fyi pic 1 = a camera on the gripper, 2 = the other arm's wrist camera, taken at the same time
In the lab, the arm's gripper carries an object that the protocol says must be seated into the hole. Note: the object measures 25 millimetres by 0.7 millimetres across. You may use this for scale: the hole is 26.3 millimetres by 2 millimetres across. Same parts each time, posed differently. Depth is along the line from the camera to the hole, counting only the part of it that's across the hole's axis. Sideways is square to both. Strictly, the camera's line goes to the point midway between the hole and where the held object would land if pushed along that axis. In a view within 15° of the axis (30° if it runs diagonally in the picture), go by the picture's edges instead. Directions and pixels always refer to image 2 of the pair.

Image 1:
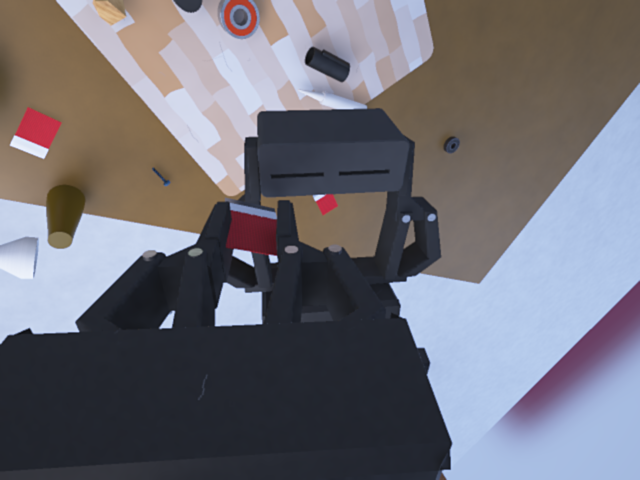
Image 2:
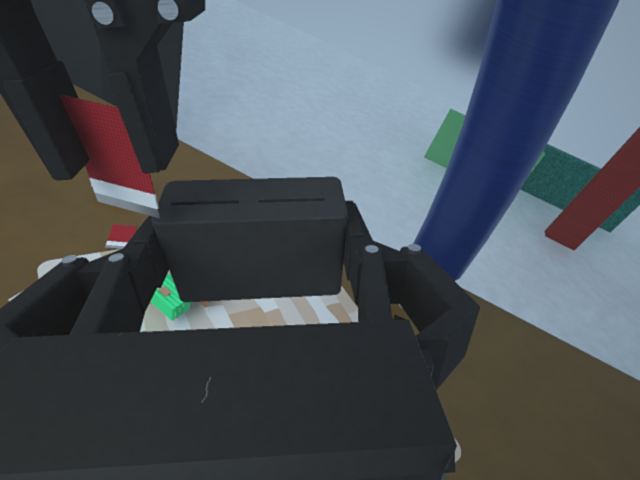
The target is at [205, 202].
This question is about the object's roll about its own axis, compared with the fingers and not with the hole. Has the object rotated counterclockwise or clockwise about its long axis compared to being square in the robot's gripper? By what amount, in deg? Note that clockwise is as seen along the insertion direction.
20.8 deg clockwise
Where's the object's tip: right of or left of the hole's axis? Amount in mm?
26.4 mm left
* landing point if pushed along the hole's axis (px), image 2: [134, 222]

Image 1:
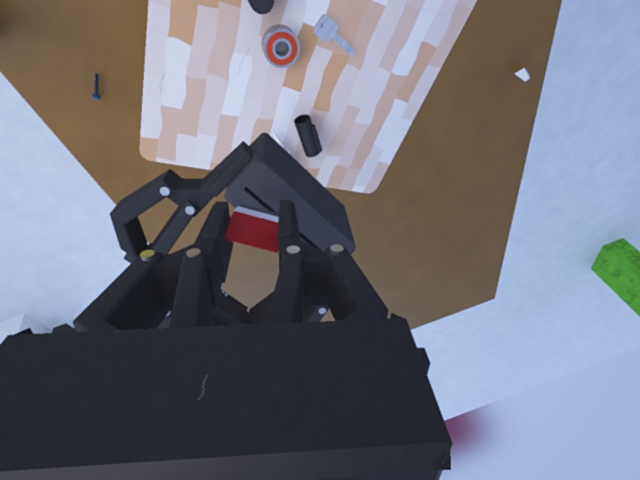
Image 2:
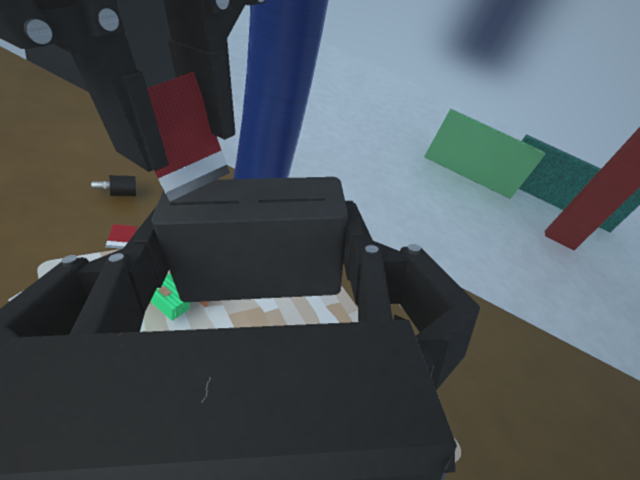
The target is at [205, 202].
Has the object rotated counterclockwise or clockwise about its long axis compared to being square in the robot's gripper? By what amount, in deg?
15.1 deg clockwise
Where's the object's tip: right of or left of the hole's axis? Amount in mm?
0.4 mm left
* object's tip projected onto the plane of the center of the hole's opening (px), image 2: [204, 201]

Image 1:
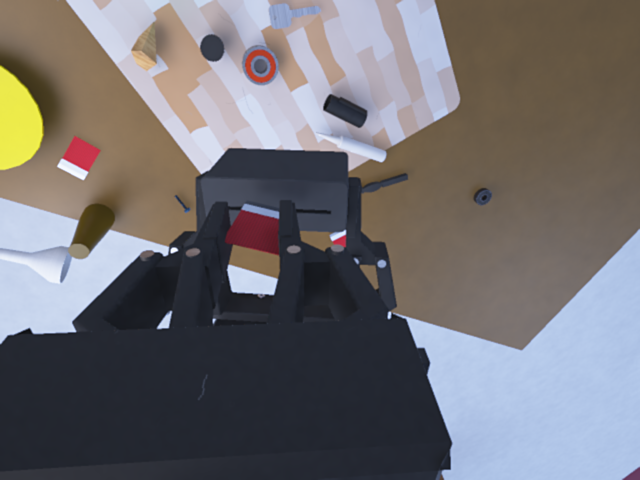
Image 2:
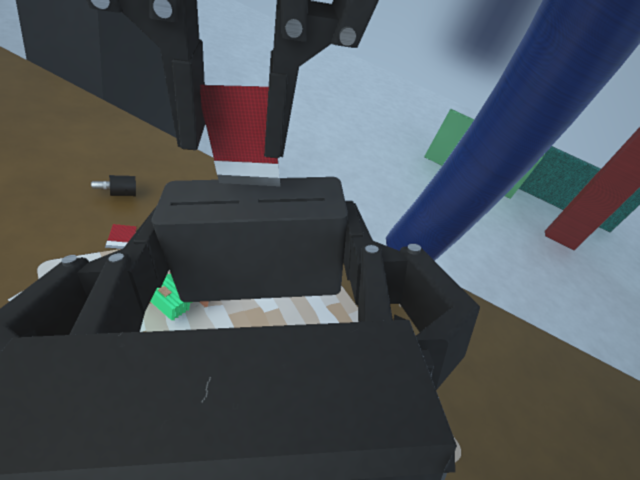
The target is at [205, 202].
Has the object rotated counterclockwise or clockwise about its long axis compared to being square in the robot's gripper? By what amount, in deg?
11.6 deg clockwise
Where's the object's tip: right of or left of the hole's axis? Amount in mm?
18.2 mm right
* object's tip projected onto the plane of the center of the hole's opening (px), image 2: [251, 194]

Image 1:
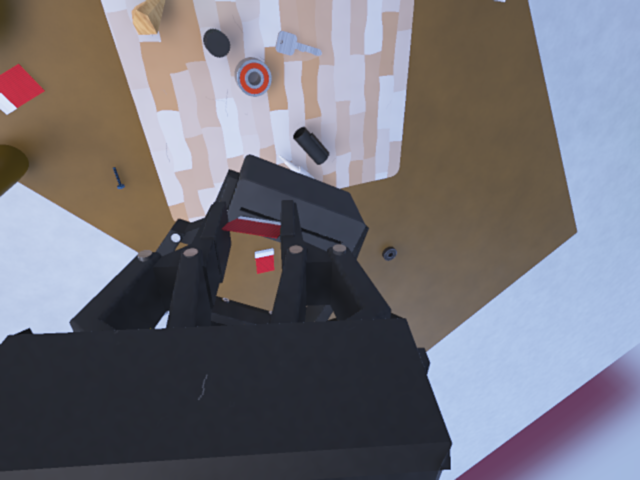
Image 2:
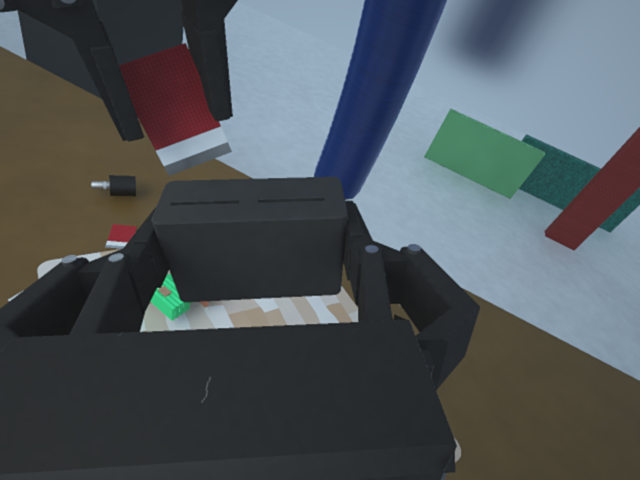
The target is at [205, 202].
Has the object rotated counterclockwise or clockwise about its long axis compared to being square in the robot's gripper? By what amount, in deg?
8.9 deg clockwise
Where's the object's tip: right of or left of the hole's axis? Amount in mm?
1.6 mm right
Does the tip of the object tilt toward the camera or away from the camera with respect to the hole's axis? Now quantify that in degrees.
15.7 deg toward
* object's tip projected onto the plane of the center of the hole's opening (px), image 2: [207, 194]
